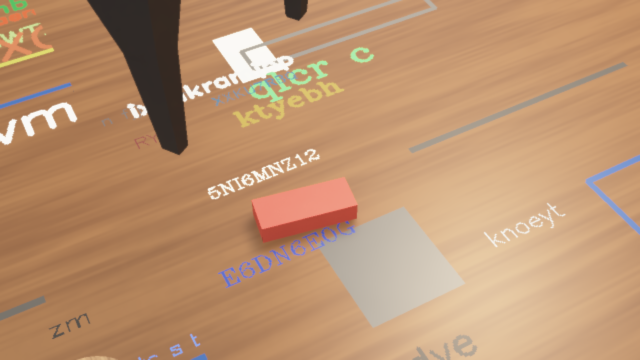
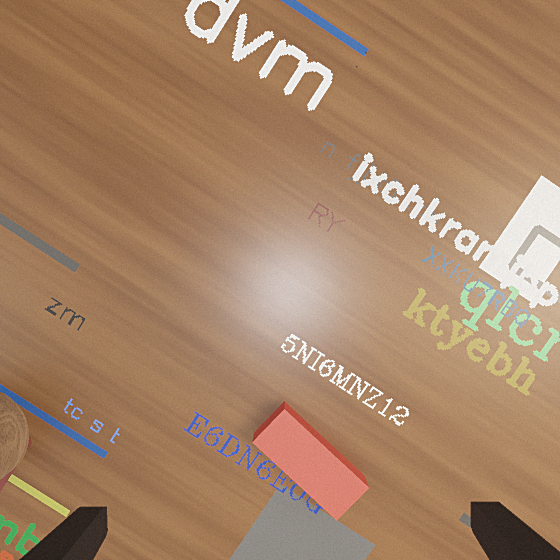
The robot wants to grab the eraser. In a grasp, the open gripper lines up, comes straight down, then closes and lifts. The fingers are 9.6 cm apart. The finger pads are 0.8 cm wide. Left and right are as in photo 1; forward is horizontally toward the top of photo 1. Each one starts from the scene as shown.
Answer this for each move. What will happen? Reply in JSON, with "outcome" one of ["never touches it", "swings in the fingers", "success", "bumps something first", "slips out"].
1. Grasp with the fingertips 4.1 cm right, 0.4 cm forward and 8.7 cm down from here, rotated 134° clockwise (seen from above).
{"outcome": "success"}
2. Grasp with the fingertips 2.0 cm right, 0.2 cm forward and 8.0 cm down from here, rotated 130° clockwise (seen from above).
{"outcome": "never touches it"}
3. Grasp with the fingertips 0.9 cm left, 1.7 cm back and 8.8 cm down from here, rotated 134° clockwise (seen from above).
{"outcome": "never touches it"}
